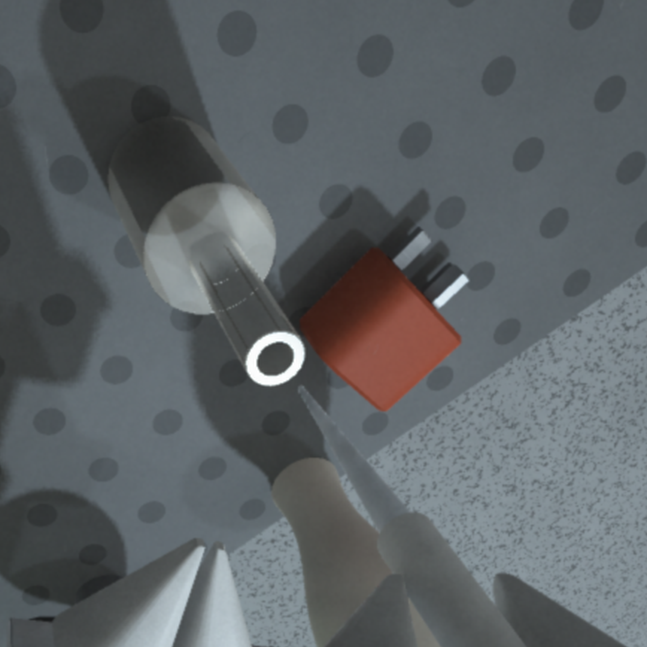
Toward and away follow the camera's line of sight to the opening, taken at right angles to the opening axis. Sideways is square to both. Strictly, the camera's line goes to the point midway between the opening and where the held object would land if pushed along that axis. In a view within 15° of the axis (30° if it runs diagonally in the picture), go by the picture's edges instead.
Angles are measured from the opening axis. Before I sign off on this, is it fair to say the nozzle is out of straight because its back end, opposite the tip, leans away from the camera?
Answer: No

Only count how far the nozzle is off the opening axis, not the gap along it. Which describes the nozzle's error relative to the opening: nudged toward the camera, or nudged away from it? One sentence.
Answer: It's nudged toward the camera.
